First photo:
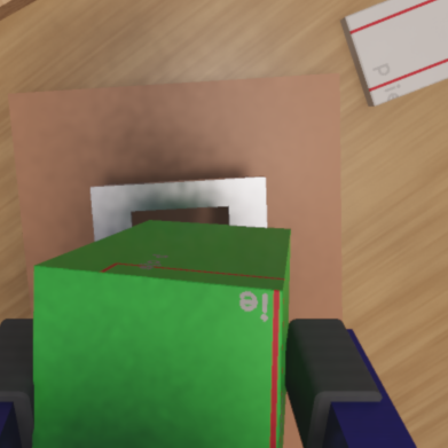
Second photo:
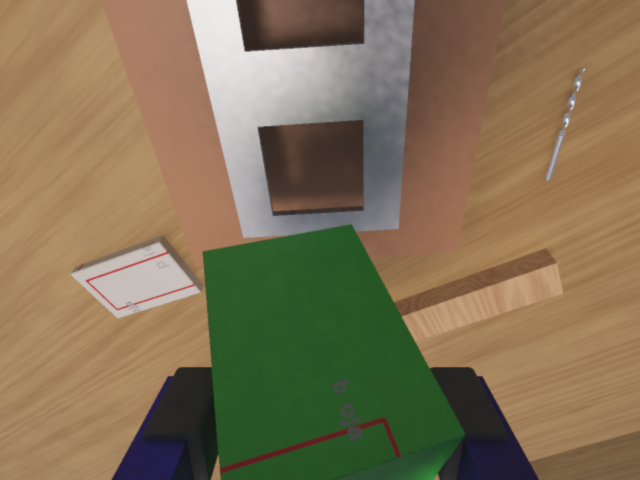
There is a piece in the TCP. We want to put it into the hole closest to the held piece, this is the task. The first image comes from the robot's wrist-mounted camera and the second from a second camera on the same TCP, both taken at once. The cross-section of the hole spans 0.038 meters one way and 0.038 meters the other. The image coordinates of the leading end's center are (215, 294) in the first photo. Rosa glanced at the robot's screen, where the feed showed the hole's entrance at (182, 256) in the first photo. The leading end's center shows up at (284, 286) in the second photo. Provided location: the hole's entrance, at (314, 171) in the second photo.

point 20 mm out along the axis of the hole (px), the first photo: (183, 275)
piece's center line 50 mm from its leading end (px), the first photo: (152, 395)
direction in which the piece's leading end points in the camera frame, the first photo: [0.29, -0.02, 0.96]
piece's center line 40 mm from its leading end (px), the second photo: (325, 431)
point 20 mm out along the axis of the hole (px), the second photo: (314, 198)
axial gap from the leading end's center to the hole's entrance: 54.4 mm
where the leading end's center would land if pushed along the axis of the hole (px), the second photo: (294, 190)
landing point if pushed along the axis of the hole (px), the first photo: (203, 236)

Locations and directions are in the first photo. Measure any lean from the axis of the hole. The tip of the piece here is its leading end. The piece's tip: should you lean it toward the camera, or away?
toward

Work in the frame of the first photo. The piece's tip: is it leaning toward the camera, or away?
away

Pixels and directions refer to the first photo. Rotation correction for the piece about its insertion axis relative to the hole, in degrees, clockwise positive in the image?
-3.6

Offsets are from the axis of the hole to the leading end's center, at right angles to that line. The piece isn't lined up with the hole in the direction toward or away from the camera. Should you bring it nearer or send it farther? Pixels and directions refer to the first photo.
Farther

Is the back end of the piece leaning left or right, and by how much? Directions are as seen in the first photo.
Left, 15.0°
